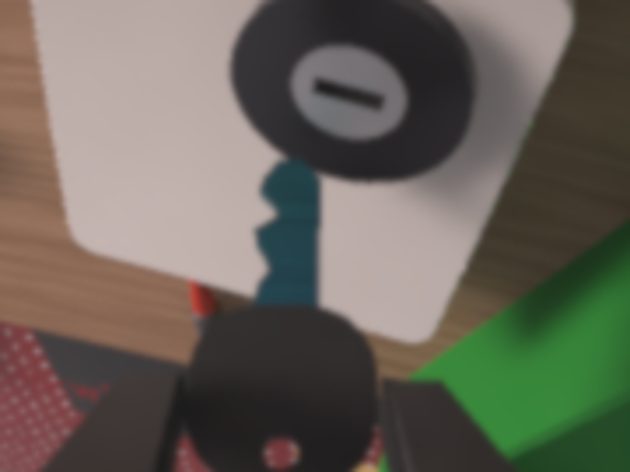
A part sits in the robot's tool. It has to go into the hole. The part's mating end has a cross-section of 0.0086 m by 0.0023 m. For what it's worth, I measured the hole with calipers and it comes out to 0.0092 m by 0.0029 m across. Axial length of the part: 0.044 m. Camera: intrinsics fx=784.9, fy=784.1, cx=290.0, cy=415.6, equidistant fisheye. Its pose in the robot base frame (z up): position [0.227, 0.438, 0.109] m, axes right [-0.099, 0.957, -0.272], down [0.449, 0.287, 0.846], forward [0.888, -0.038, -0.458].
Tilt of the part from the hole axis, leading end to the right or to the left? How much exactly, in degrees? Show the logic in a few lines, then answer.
Leading end at [289, 162]
30 mm back along its center line: [282, 377]
If it were straight, that would be at [216, 341]
The difference has a component of 76.7 px to the right
At about 8.63 px/mm, that's 76.7 / 8.63 = 8.9 mm
Its tail end leans asin(8.9 / 30) = 17° that way, so its leading end points to the left
Answer: 17 deg left
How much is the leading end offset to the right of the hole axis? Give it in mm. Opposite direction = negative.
-3.7
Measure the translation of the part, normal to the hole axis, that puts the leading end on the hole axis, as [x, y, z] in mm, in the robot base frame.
[-11.1, 5.5, 0.0]
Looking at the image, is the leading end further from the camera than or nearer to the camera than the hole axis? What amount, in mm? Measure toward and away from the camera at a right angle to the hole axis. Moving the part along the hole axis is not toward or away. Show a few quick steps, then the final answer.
Leading end at [289, 162], hole at [348, 93]
Gap along the axis ≈ 3.8 mm
Pushed straight in, it lands at [297, 144]
Its miss has a component of 66.1 px further from the camera
Scale that way ≈ 5.59 px/mm
Offset = 66.1 / 5.59 = 11.8 mm
Answer: 11.8 mm further
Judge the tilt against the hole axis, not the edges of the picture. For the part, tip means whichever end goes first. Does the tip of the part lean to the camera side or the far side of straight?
It leans to the camera side, by 11°.
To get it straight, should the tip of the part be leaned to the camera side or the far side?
Lean it 11° to the far side.
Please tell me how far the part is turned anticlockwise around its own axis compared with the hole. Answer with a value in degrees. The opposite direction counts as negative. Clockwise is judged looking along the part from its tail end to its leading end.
5
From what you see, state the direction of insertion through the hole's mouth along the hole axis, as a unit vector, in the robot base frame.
[0.00, 0.00, -1.00]
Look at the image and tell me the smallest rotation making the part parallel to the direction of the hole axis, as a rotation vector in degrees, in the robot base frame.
[15, -14, 0]
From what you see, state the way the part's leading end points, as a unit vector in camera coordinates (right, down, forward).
[0.03, -0.97, 0.23]
